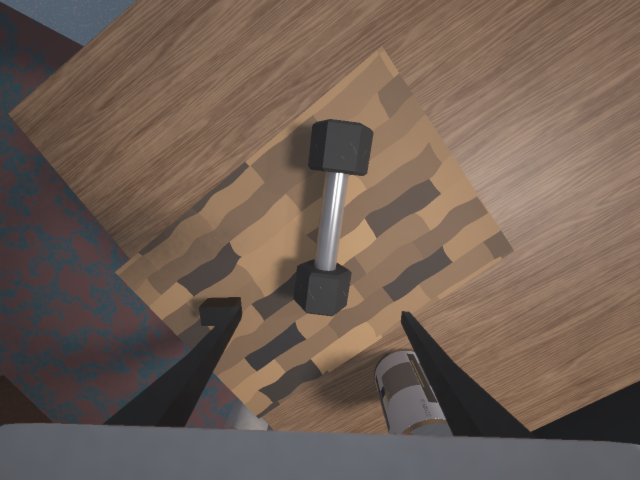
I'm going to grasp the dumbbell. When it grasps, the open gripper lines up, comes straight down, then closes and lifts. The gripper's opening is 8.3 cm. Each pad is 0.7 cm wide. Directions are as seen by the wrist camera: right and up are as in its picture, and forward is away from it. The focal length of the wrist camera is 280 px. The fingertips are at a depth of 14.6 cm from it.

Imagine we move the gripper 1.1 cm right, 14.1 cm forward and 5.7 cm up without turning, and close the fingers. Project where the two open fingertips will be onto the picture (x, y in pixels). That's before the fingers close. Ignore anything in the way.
(290, 220) and (371, 222)

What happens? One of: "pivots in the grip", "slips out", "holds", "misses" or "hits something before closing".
slips out
